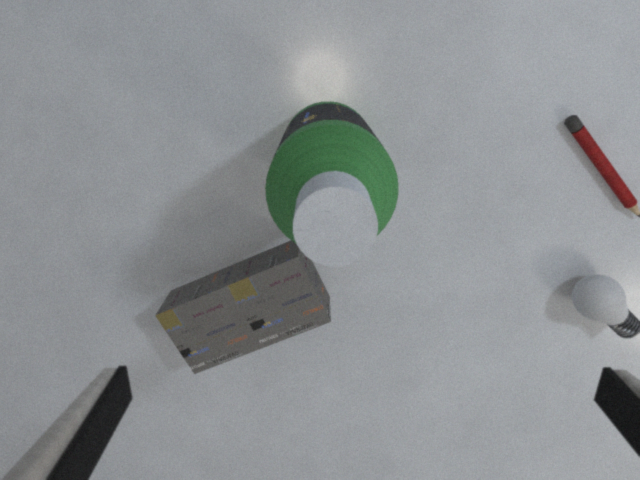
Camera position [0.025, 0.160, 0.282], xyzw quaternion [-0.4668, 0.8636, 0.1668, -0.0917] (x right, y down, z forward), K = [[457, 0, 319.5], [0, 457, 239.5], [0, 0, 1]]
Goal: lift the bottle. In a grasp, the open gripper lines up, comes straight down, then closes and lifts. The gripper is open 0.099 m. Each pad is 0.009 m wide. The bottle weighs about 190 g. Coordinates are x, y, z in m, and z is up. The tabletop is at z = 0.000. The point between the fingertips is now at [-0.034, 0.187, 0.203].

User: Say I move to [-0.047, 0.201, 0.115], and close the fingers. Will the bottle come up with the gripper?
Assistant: No
